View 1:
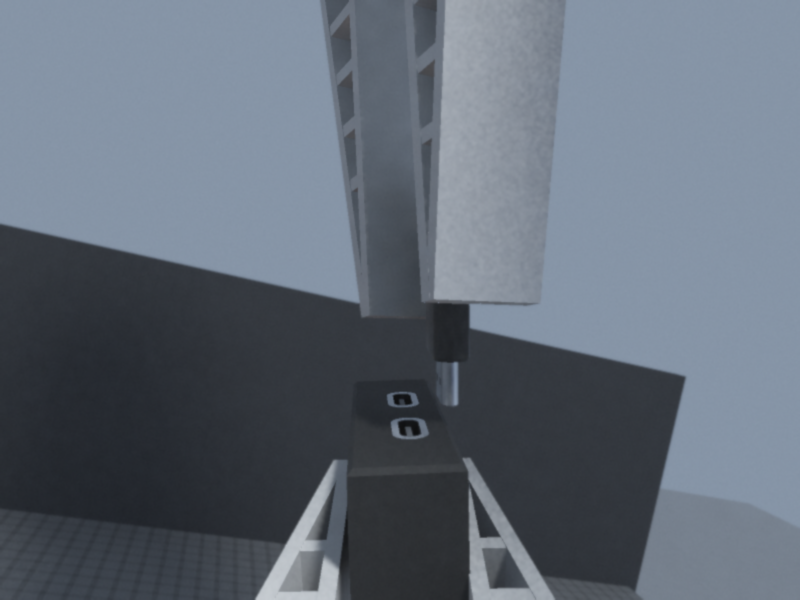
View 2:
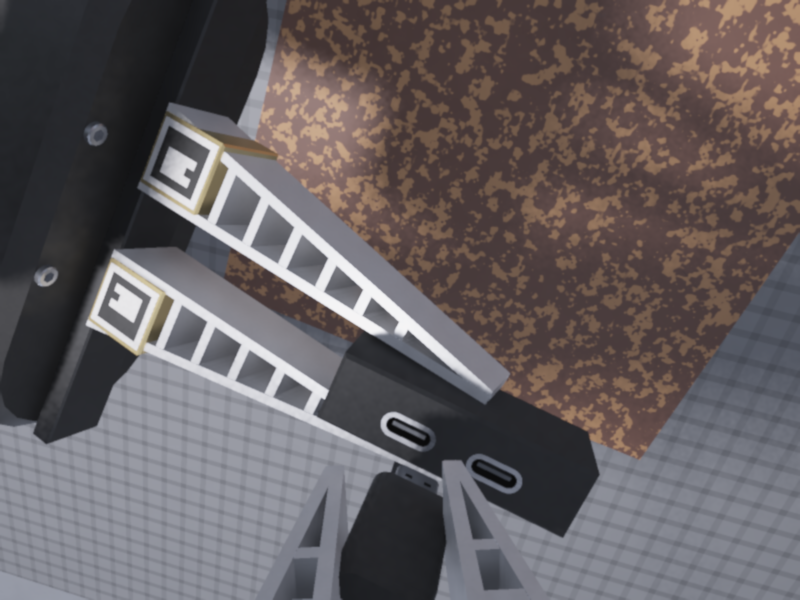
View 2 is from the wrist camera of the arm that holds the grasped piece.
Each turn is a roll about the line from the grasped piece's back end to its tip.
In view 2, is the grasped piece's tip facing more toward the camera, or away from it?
Away
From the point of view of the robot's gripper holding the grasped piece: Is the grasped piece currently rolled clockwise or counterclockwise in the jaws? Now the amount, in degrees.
Clockwise, 25.4°
